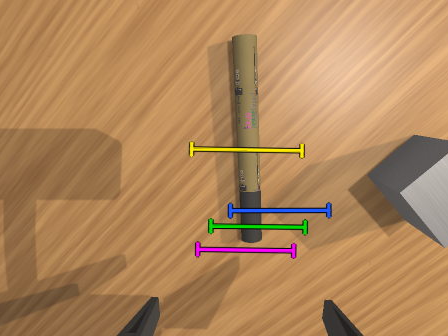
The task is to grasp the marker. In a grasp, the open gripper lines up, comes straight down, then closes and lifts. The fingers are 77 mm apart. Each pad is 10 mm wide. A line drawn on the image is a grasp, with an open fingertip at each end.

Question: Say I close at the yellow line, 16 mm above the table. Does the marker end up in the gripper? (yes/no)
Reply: no
